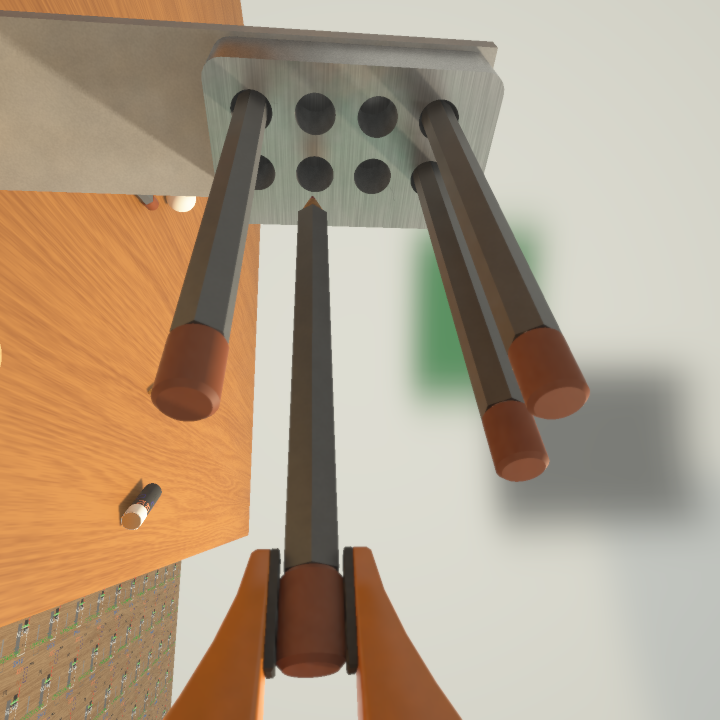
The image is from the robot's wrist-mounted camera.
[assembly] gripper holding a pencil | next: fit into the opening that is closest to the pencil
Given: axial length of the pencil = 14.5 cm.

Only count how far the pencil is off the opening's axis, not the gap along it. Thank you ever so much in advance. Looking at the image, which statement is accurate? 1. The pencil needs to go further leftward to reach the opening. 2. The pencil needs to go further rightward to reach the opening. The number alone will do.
2

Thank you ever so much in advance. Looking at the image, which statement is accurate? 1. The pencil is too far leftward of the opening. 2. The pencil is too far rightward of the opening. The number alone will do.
1

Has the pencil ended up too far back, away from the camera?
Yes
